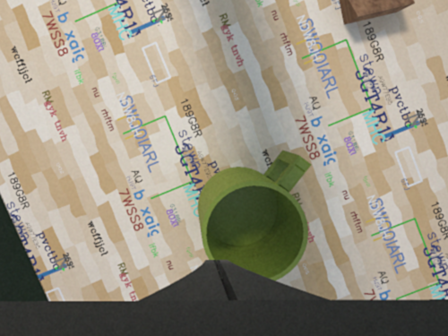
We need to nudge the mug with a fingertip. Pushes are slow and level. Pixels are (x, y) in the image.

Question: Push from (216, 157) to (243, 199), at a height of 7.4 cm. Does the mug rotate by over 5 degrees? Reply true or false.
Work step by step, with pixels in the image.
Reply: In the image, it goes mostly down.
The center of mass is at (248, 211). Projected to the push's height, it's at (257, 223).
The push's line passes through the center of mass.
Pushing down, through the center of mass, slides it with almost no turn.
Answer: false
